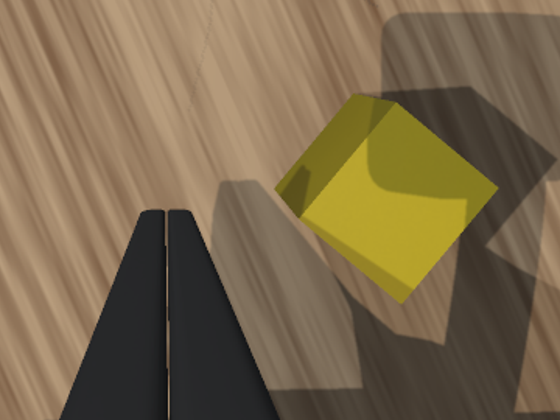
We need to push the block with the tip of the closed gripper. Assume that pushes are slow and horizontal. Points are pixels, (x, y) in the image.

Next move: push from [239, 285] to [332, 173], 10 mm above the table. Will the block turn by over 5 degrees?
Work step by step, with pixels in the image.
In the image, it goes mostly up.
The center of mass is at [374, 188]. Projected to the push's height, it's at [366, 183].
The push's line passes left of the center of mass.
Pushing up, left of the center of mass, turns it clockwise.
Answer: Yes.
